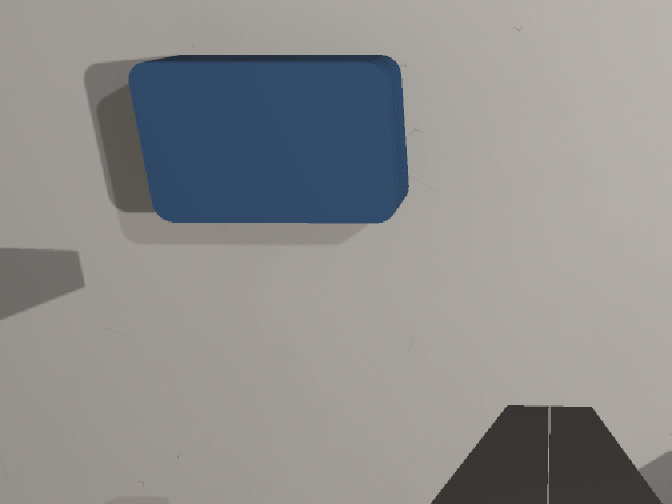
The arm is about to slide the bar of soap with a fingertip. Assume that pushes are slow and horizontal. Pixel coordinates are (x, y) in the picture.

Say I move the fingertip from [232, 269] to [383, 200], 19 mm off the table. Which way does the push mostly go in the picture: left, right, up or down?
right

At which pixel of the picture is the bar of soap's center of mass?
[278, 138]

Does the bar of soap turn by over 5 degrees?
Yes
